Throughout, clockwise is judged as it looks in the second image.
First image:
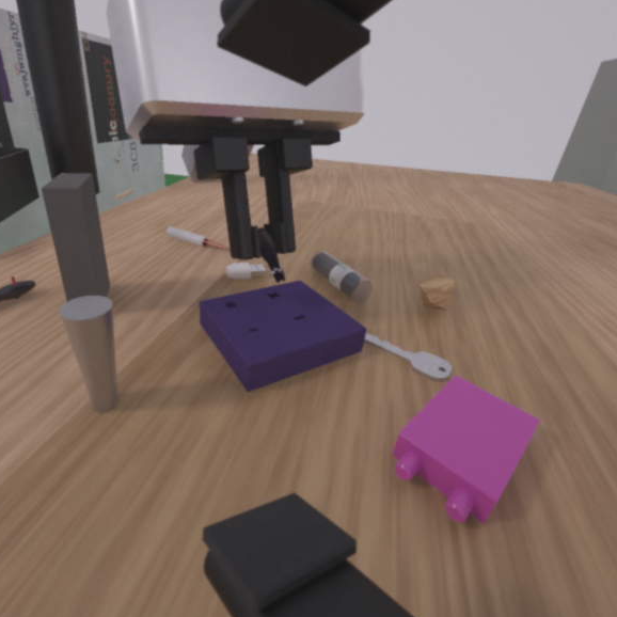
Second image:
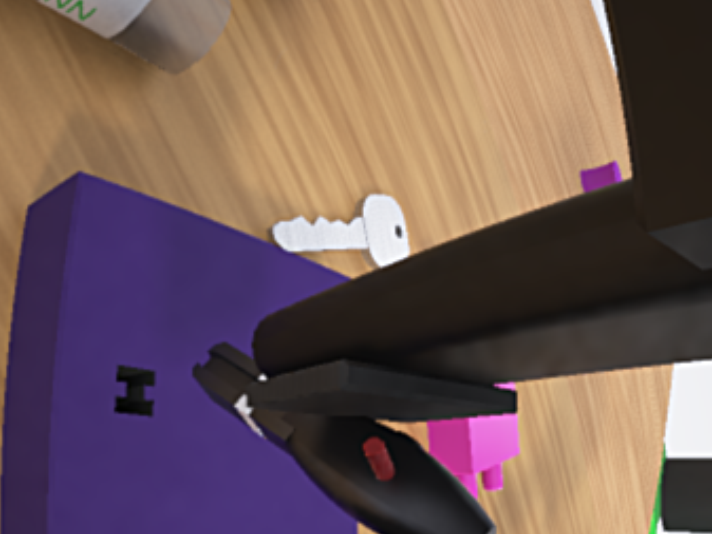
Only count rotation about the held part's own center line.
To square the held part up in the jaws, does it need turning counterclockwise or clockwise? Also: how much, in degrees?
Counterclockwise, 26.4 deg

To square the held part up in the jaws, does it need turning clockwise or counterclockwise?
Counterclockwise

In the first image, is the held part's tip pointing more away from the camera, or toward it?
Away
